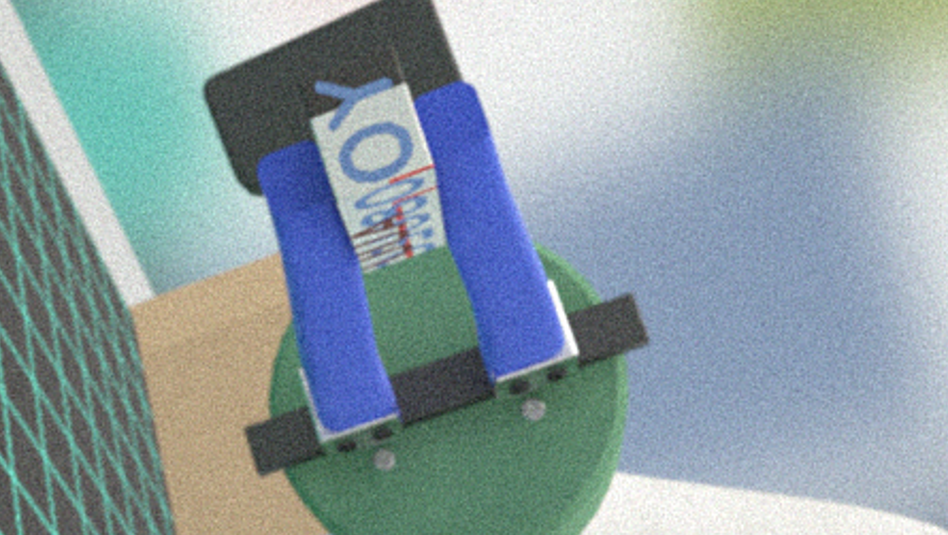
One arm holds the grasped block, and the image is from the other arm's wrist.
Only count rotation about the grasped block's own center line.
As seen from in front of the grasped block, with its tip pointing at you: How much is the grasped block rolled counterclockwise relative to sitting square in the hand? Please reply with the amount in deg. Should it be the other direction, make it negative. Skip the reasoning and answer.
-0.1

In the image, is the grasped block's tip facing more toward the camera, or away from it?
Toward
